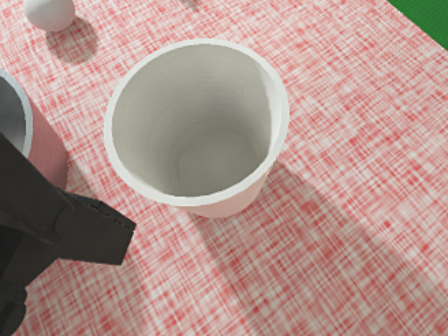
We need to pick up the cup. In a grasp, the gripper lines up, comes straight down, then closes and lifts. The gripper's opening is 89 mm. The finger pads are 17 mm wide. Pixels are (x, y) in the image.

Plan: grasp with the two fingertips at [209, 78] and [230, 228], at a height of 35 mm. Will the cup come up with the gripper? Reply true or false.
true
